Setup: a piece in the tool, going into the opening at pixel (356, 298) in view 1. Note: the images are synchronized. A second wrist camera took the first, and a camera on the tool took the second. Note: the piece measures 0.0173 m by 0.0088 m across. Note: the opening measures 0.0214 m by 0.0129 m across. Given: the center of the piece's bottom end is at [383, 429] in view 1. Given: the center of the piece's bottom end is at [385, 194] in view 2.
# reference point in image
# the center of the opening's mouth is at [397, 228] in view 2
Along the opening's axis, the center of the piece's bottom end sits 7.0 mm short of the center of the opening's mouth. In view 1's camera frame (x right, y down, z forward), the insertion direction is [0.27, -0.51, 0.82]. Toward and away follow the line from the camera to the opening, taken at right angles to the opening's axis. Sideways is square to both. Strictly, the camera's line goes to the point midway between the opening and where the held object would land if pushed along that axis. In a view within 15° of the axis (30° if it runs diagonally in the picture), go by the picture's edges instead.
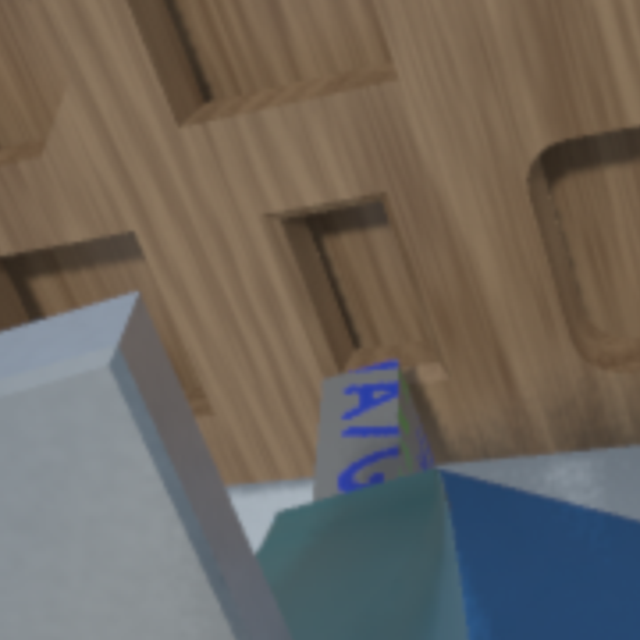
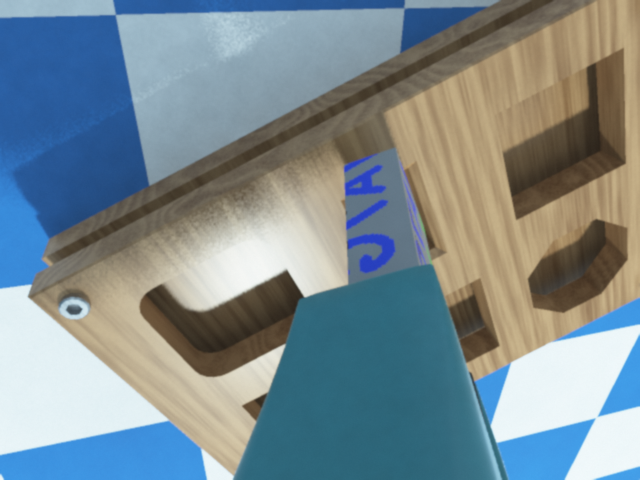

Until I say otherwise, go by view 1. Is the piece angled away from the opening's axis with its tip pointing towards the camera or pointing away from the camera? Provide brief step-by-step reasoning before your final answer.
Tip at [383, 429]
10 mm back along its center line: [383, 475]
If it were straight, that would be at [357, 481]
The difference has a component of 14.8 px towards the camera
At about 6.94 px/mm, that's 14.8 / 6.94 = 2.1 mm
Its back end leans asin(2.1 / 10) = 12° that way, so its tip points away from the camera
So: Away
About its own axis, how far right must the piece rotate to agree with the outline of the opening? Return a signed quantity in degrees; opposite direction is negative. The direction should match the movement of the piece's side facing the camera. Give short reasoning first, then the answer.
Across its tip, its midline runs from [354, 437] to [412, 421]
Matched to the opening, that would run from [354, 437] to [412, 421]
So it's rolled about 0°
So: 0
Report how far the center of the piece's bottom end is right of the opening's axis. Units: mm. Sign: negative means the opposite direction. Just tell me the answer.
+10.0
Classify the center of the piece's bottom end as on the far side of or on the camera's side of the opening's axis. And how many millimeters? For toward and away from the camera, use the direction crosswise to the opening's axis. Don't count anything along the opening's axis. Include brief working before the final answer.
View 1: tip at [383, 429], opening at [356, 298]
View 2: tip at [385, 194], opening at [397, 228]
Let g be the gap along the axis, d the offset away from view 1's camera, and s the offset to the right in view 1
s ≈ 10.0 mm
In view 1 it looks 11.3 mm out along the axis: 0.58 g + 0.82 d - 0.05 s = 11.3
In view 2 it looks -6.1 mm out along the axis: 0.64 g - 0.45 d - 0.63 s = -6.1
Solving: g = 7.0 mm, d = 9.5 mm
So: Far side, 9.5 mm
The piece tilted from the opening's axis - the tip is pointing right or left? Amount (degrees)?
Left, 12 deg
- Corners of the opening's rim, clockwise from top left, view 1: [275, 225], [378, 206], [435, 369], [336, 382]
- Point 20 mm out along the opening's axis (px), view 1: [298, 394]
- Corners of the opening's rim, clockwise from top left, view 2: [350, 203], [411, 171], [439, 250], [385, 278]
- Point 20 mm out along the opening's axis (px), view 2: [443, 288]
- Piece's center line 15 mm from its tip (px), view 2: [393, 252]
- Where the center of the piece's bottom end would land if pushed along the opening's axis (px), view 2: [371, 177]
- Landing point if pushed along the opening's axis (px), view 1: [400, 395]
